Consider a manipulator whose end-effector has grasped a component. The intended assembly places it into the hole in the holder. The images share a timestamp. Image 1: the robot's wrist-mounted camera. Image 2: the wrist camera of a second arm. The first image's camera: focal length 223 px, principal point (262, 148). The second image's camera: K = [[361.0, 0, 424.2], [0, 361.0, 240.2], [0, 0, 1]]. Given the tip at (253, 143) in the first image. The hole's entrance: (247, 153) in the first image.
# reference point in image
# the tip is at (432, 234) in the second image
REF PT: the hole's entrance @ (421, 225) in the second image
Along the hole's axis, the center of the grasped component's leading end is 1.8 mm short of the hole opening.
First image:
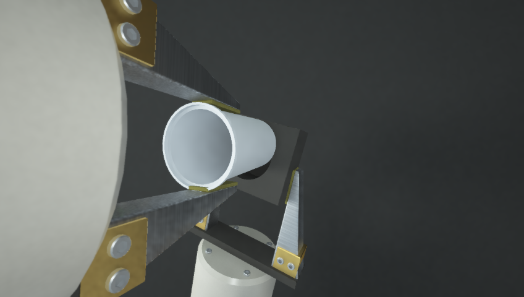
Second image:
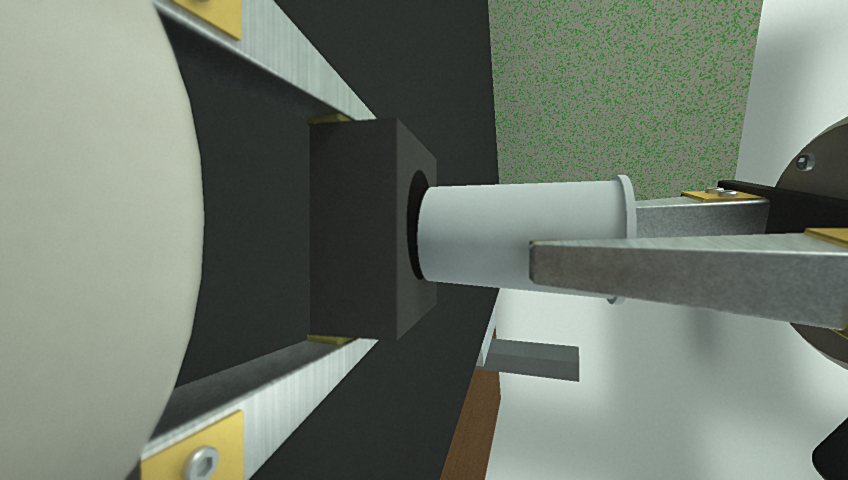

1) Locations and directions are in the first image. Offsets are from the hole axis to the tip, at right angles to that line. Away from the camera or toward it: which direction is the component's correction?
Away from the camera.
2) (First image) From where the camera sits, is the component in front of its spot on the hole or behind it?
in front
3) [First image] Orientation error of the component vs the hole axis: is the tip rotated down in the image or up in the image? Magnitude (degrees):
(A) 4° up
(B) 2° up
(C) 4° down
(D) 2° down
A
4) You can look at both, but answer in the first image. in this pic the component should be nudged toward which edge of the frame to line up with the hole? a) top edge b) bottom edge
b
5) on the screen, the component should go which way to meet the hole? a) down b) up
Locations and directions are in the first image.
a
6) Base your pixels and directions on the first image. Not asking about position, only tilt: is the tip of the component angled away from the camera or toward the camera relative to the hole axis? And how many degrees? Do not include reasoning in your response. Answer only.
away, 1°
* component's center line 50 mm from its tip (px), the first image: (205, 146)
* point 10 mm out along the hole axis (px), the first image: (240, 153)
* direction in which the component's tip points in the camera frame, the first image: [0.38, -0.05, 0.92]
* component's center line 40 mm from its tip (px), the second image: (560, 238)
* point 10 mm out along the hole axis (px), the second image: (453, 225)
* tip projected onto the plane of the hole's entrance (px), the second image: (427, 234)
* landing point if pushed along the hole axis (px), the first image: (254, 143)
